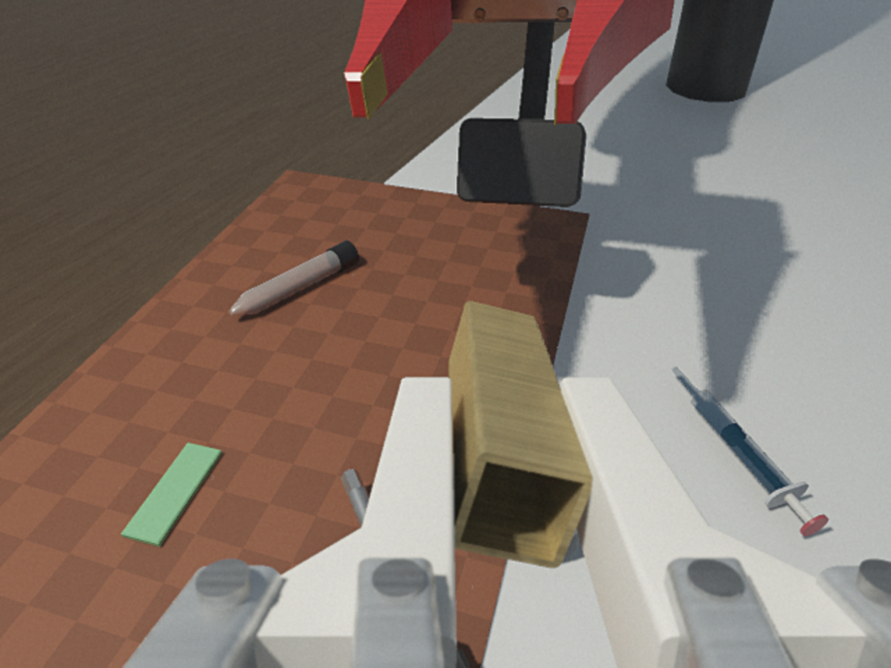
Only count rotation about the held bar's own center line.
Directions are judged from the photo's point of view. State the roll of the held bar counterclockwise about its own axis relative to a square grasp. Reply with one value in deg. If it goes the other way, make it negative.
-14
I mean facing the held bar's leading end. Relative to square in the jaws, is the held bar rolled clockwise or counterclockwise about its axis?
counterclockwise
